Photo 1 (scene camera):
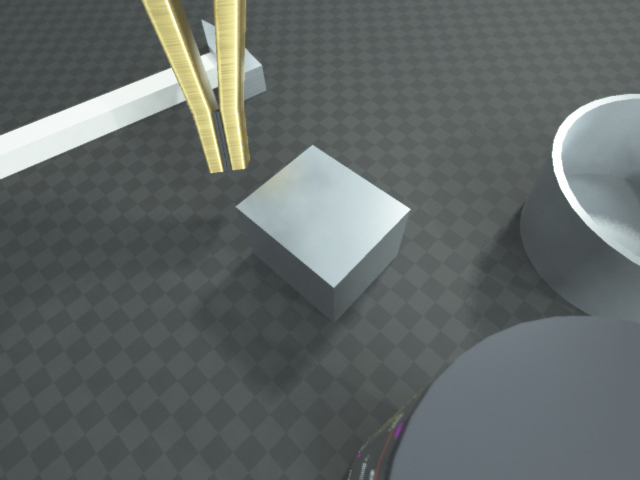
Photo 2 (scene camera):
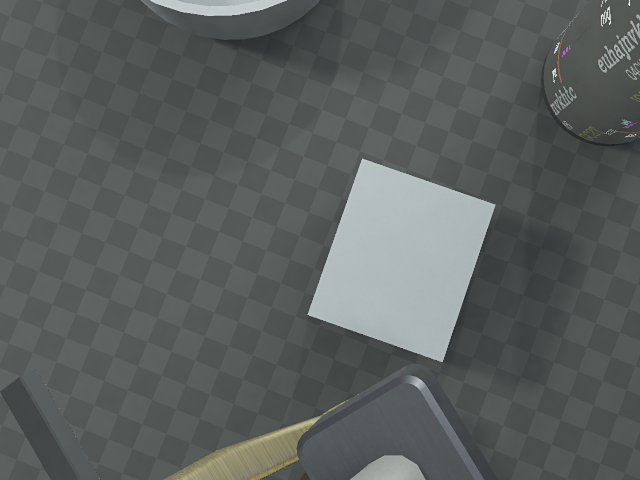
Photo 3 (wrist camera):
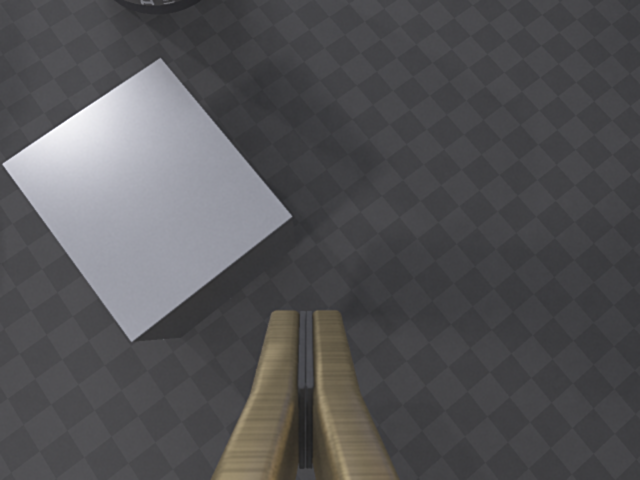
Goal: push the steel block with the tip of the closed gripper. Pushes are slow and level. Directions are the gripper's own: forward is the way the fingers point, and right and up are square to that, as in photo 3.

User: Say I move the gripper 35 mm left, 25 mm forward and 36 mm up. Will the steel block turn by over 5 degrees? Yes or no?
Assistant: Yes

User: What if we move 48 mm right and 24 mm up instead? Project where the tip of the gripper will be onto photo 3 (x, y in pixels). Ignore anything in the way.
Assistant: (498, 267)

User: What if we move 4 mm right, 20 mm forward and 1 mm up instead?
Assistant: (319, 304)

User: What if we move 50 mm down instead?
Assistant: (307, 477)

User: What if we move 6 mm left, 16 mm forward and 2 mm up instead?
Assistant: (286, 308)
